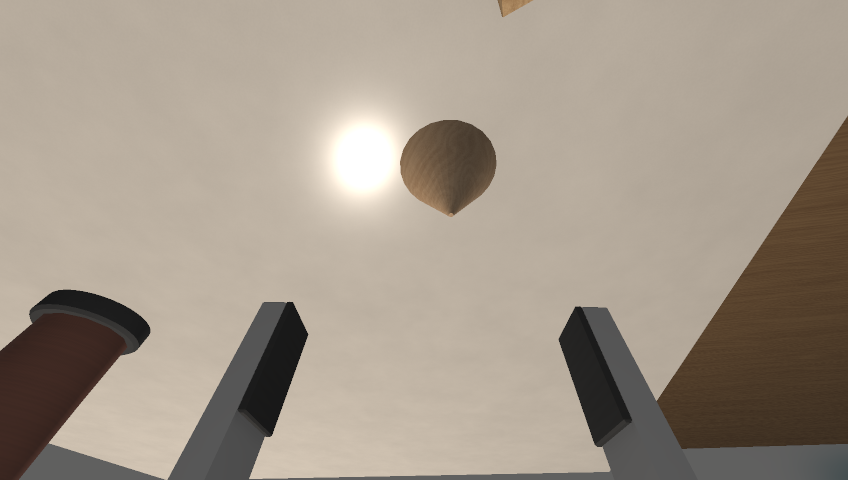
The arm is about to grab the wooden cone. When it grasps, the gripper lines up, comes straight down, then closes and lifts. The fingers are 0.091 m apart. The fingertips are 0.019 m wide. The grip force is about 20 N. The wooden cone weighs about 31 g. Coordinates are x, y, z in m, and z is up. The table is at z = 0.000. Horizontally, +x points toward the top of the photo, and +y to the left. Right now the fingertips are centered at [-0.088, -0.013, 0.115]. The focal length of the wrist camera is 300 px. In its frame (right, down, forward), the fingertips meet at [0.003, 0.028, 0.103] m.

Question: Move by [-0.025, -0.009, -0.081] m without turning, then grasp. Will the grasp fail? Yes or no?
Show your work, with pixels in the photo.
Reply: Open fingertips: [373, 229] and [523, 230]
Their height above the table: 0.034 m
Way in: clear.
Between the pads: nothing. They close 0.003 m to the side of it.
Answer: Yes

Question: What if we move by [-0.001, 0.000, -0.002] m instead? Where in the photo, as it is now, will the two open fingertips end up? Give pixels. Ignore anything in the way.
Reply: [304, 315] and [562, 319]

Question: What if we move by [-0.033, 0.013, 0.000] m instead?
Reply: [292, 363] and [508, 368]

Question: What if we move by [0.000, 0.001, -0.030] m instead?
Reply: [322, 258] and [538, 261]

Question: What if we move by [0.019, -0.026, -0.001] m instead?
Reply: [370, 281] and [670, 285]
